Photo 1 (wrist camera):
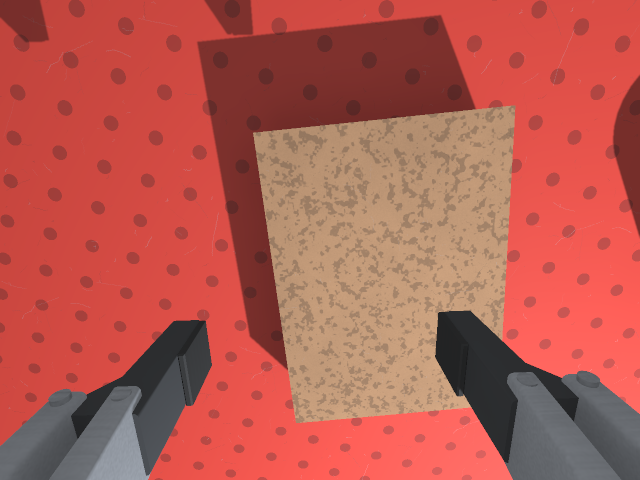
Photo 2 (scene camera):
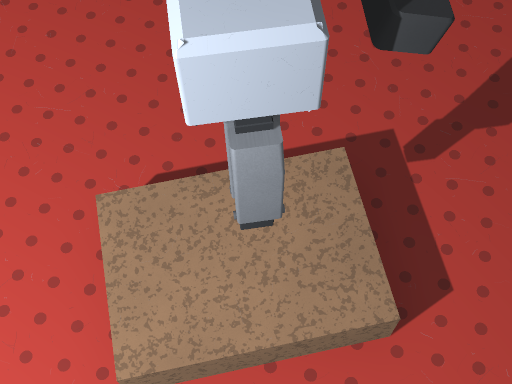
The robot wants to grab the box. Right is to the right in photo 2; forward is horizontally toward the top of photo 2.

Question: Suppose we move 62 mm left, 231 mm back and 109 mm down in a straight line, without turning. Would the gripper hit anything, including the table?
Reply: Yes
